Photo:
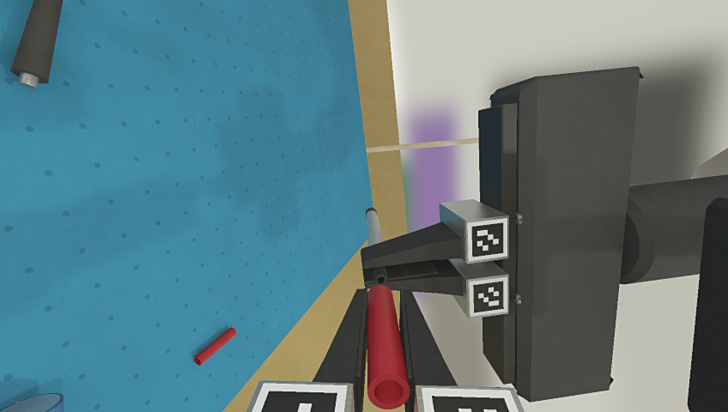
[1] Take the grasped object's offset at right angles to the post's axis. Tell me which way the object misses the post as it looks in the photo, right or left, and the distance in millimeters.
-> Left, 1.1 millimeters
